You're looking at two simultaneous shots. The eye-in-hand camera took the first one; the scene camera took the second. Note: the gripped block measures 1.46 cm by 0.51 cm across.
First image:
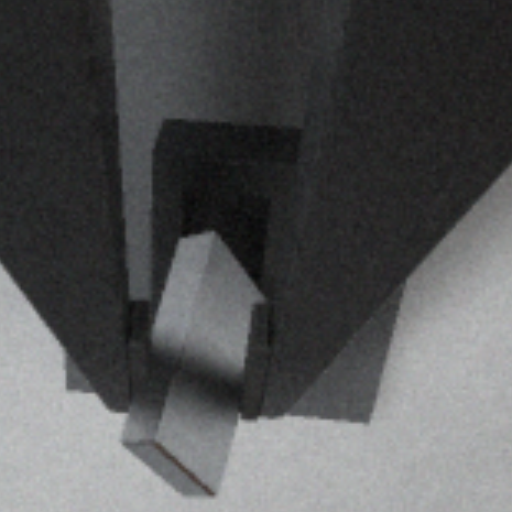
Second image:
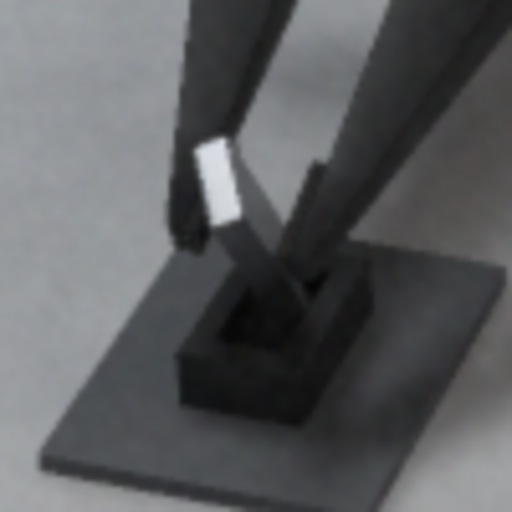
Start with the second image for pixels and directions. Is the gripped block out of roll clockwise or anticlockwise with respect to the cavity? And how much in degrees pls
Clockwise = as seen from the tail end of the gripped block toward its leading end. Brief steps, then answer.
Across its leading end, its midline runs from (270, 284) to (297, 274)
Matched to the cavity, that would run from (270, 277) to (296, 280)
So it's rolled about 29° anticlockwise
Final answer: anticlockwise, 29°
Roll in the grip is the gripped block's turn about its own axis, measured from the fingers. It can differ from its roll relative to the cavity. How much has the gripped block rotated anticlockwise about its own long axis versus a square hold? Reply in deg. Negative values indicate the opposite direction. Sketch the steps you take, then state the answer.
Across its leading end, its midline runs from (270, 284) to (297, 274)
Square in the fingers, that would run from (271, 277) to (296, 281)
So it's rolled about 32° anticlockwise
Final answer: +32
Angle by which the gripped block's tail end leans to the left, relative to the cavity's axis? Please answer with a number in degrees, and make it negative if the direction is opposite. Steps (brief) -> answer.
Leading end at (283, 279)
20 mm back along its center line: (238, 210)
If it were straight, that would be at (274, 167)
The difference has a component of 39.5 px to the left
At about 7.14 px/mm, that's 39.5 / 7.14 = 5.5 mm
Its tail end leans asin(5.5 / 20) = 16° that way, so its leading end points to the right
Final answer: +16
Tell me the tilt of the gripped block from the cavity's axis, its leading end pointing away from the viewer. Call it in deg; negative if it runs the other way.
+21
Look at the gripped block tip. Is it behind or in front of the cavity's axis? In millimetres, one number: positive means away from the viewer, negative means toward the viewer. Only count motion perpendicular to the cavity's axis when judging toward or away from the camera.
+1.5
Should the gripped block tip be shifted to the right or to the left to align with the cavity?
left
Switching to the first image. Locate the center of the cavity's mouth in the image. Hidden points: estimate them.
(221, 271)
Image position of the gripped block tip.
(227, 269)
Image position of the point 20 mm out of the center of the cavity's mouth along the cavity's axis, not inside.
(200, 362)
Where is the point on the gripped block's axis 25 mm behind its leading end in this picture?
(176, 449)
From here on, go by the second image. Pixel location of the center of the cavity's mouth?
(273, 304)
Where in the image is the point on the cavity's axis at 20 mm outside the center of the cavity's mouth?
(263, 192)
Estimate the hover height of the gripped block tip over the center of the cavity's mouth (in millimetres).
3.2 mm
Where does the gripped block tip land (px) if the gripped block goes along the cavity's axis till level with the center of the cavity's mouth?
(285, 296)
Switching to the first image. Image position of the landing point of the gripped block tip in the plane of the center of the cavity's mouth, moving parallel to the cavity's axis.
(229, 256)
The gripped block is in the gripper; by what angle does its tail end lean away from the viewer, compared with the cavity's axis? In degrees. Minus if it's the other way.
+26
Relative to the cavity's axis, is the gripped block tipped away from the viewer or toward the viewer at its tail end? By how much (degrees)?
away, 26°
